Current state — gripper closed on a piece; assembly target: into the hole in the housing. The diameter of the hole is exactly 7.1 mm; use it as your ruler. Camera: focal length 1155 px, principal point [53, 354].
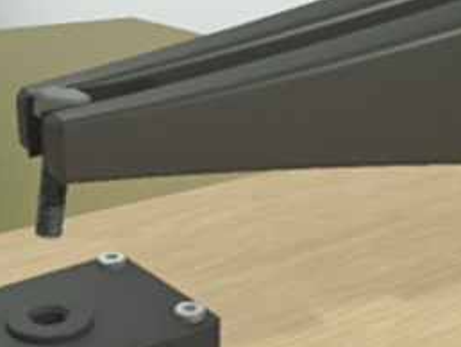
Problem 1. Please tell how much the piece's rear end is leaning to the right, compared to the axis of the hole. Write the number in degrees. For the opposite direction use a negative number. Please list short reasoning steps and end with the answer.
Tip at [48, 234]
20 mm back along its center line: [58, 139]
If it were straight, that would be at [42, 140]
The difference has a component of 16.4 px to the right
At about 5.07 px/mm, that's 16.4 / 5.07 = 3.2 mm
Its rear end leans asin(3.2 / 20) = 9° that way, so its tip points to the left
=> 9
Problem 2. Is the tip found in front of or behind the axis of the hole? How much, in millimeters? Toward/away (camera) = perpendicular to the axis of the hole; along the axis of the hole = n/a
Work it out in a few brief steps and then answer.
Tip at [48, 234], hole at [49, 314]
Gap along the axis ≈ 18.8 mm
Pushed straight in, it lands at [53, 315]
Its miss has a component of 0.6 px toward the viewer
Scale that way ≈ 2.18 px/mm
Offset = 0.6 / 2.18 = 0.3 mm
=> 0.3 mm in front
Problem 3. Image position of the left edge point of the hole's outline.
[32, 315]
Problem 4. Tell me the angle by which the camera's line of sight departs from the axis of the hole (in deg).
62
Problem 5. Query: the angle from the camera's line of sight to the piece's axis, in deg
70
